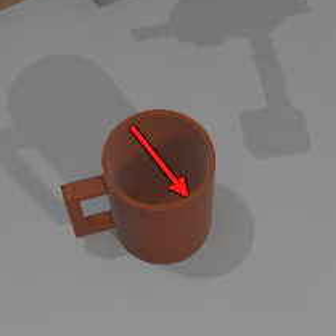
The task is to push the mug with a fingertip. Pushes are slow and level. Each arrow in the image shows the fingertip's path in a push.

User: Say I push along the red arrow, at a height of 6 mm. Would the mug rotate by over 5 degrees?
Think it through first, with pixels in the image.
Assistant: The push goes from (132, 128) to (184, 193).
In the image, it goes mostly down.
The center of mass is at (151, 197). Projected to the push's height, it's at (153, 218).
The push's line passes right of the center of mass.
Pushing down, right of the center of mass, turns it clockwise.
Answer: Yes.
